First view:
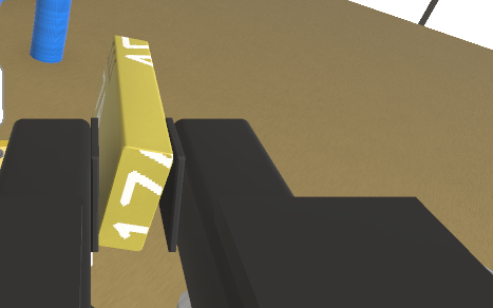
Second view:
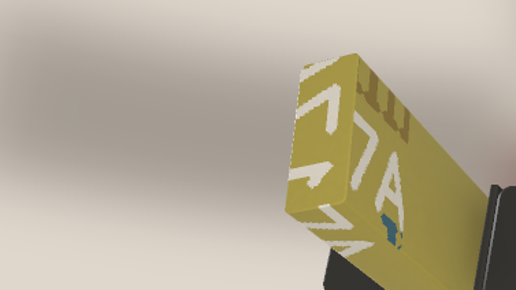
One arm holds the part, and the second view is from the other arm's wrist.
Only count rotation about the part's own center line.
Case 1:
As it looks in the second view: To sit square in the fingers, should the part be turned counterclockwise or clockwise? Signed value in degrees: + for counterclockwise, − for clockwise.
-11
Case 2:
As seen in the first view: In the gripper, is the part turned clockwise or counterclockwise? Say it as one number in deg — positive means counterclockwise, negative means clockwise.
-11
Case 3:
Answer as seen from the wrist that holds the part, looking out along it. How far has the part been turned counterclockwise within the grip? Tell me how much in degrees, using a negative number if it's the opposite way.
-11
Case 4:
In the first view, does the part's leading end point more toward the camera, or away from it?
Away
